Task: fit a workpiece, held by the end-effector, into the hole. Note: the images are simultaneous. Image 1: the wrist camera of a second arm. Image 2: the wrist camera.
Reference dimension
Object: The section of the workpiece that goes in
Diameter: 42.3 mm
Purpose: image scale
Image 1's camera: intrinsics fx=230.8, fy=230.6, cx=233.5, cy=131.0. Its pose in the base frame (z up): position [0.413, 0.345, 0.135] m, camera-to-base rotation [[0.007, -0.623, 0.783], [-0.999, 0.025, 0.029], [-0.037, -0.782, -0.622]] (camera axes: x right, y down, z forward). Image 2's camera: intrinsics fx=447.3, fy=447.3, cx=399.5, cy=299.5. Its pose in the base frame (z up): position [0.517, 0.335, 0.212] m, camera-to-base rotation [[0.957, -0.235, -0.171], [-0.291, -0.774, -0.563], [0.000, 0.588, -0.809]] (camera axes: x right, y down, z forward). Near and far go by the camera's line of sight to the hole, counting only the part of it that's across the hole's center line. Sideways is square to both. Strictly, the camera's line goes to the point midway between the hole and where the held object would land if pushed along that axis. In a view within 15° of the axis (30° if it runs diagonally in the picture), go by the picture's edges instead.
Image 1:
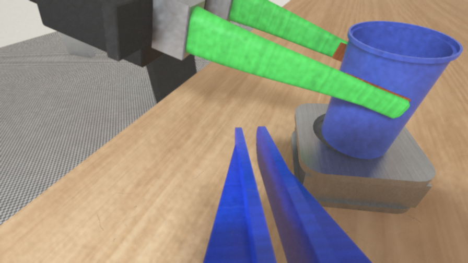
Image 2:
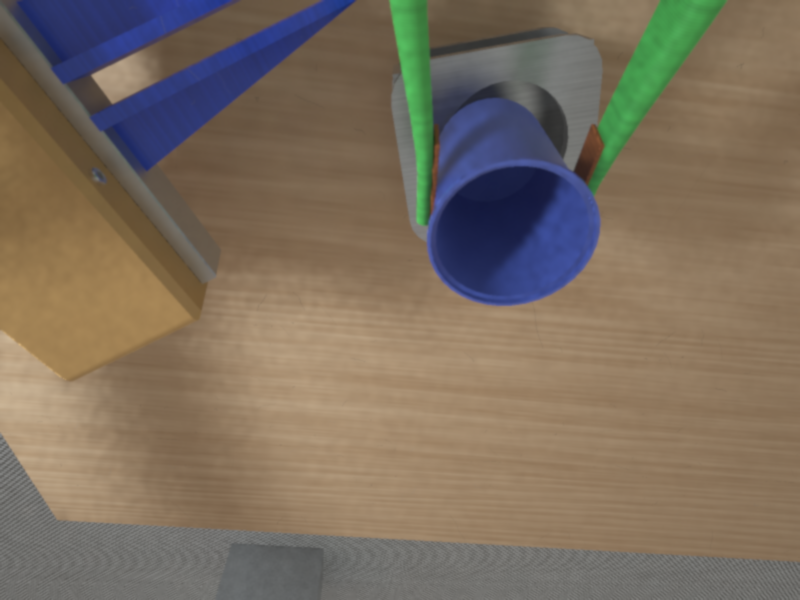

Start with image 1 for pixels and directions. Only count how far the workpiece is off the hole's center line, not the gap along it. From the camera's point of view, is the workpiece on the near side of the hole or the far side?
The near side.

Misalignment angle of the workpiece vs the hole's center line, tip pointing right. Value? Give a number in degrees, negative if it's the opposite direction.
-4.0

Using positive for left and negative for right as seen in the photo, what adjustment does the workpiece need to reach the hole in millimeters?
+3 mm

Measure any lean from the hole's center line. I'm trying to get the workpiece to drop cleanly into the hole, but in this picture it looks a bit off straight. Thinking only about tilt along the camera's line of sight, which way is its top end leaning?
Toward the camera

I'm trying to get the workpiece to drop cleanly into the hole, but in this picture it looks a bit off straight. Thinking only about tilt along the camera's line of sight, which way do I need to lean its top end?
Away from the camera
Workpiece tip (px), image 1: (353, 135)
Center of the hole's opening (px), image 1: (349, 131)
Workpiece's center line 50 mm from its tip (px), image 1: (387, 66)
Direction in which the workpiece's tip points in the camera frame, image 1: [0.00, 0.74, 0.68]
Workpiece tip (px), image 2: (489, 154)
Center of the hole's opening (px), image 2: (504, 148)
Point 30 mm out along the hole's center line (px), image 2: (521, 175)
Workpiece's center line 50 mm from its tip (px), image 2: (504, 215)
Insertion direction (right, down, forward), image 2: [0.00, -0.59, 0.81]
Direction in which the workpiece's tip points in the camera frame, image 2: [0.06, -0.63, 0.77]
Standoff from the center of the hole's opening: 2 mm
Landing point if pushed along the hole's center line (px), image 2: (488, 152)
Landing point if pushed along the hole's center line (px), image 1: (353, 137)

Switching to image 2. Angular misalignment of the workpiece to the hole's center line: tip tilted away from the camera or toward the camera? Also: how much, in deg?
Toward, 0.8°
